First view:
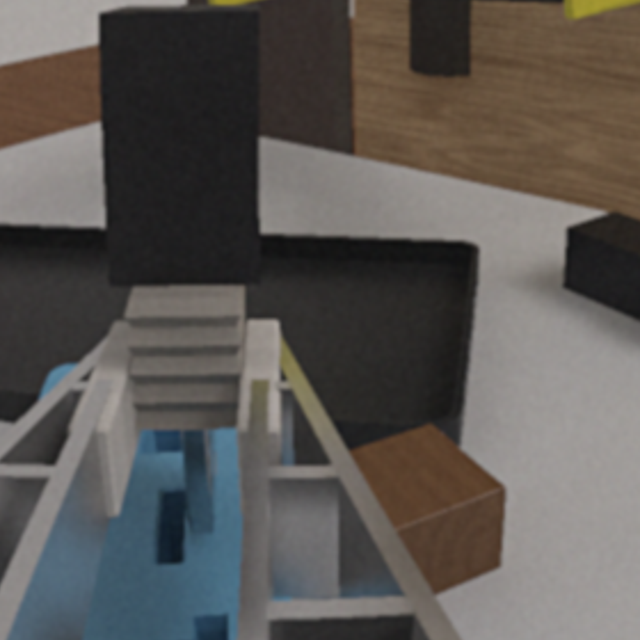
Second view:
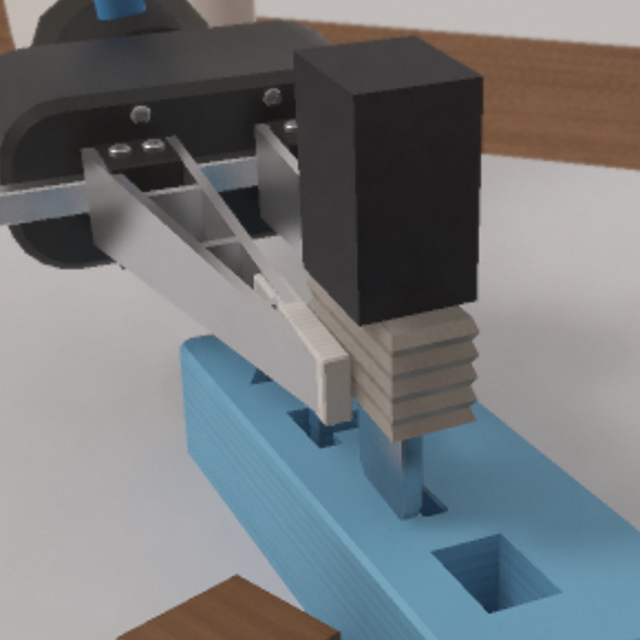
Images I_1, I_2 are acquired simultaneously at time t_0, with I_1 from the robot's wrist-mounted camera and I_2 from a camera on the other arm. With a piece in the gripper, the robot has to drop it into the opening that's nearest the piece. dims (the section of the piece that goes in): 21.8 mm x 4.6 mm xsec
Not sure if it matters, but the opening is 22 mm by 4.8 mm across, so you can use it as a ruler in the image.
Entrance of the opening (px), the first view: (171, 523)
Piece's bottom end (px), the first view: (204, 506)
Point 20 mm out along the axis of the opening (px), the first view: (156, 432)
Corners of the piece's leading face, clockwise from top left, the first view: (196, 480), (216, 480), (213, 533), (191, 533)
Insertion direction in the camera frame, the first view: [0.01, 0.93, 0.35]
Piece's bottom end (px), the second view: (390, 494)
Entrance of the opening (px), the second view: (411, 488)
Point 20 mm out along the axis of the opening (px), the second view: (412, 401)
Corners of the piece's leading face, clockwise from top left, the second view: (363, 473), (380, 469), (418, 515), (400, 520)
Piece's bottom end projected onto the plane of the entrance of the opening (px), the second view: (390, 501)
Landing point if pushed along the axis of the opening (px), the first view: (205, 512)
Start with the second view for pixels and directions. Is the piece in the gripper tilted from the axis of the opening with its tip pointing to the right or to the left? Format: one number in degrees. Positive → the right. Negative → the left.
+0.4
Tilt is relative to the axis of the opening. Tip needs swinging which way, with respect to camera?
Toward the camera.
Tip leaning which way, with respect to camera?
Away from the camera.
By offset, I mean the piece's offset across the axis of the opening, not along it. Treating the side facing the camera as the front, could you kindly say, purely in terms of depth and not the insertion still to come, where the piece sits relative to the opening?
In front of it
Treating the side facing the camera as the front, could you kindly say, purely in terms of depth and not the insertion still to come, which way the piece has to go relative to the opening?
Toward the back
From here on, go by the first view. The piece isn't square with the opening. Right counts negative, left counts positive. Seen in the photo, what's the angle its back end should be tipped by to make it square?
3.4°
